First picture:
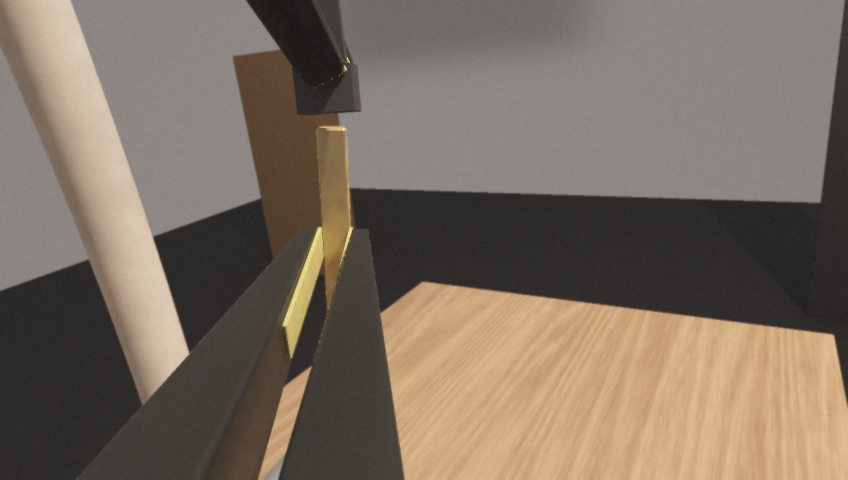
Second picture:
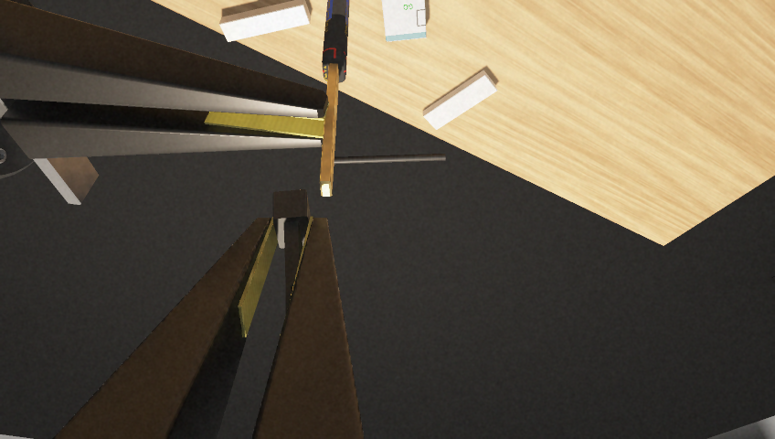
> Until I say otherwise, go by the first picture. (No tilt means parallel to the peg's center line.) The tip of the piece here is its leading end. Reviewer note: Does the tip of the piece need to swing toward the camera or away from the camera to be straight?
The tip needs to swing 7° away from the camera.
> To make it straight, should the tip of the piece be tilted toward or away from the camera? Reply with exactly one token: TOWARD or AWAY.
AWAY
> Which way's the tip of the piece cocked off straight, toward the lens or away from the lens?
Toward
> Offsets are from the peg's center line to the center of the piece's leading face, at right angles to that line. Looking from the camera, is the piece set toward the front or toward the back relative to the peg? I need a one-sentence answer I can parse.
It is set toward the front.
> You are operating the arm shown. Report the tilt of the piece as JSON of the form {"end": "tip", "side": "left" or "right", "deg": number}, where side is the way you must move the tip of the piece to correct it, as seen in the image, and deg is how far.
{"end": "tip", "side": "left", "deg": 3}
